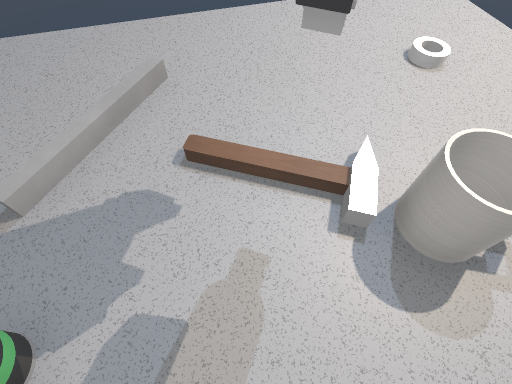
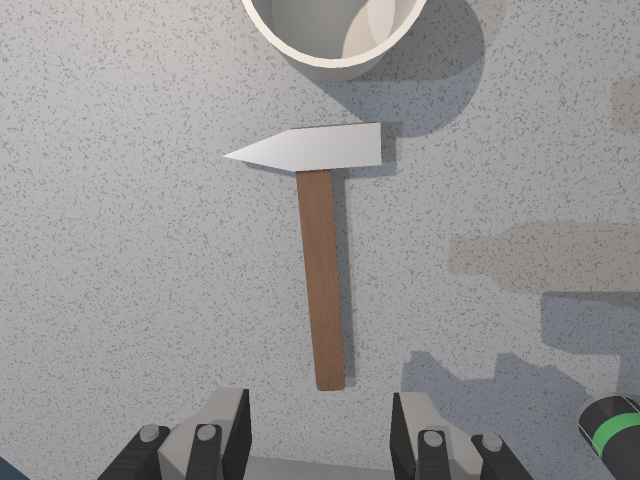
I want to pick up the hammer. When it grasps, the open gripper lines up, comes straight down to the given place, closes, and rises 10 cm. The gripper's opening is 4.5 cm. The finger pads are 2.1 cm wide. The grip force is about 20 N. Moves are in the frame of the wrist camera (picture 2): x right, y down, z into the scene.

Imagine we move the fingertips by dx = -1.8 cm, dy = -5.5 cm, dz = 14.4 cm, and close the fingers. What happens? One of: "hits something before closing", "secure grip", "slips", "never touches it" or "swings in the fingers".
never touches it

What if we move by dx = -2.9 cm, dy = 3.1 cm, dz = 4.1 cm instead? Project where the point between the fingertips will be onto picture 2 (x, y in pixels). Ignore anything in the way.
(252, 444)

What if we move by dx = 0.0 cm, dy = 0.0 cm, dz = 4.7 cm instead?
(320, 367)

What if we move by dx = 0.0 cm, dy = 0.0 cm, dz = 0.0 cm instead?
(320, 418)

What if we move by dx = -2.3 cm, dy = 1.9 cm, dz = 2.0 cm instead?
(258, 441)

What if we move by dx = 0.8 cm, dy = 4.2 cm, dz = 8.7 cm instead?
(334, 419)

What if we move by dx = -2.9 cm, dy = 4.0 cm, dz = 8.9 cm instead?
(267, 414)

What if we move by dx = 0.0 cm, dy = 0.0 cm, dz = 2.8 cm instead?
(320, 384)
